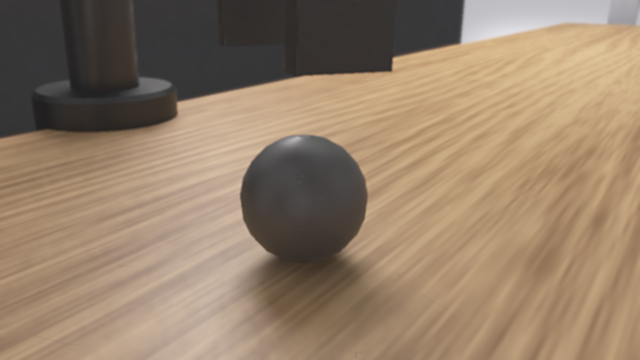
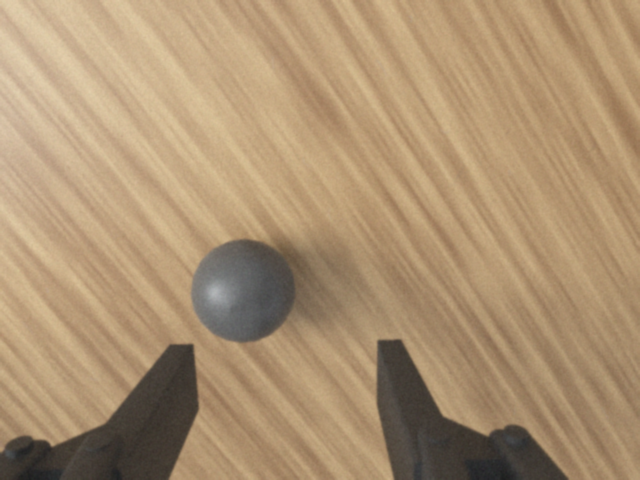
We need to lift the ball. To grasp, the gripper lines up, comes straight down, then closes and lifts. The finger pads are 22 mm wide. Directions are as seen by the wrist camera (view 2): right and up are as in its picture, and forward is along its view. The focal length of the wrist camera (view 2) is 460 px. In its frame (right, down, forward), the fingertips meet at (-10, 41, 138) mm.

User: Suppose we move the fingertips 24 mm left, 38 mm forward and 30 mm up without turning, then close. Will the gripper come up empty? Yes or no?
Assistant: No

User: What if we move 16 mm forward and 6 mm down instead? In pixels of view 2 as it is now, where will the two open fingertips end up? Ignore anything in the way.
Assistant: (209, 380) and (370, 376)
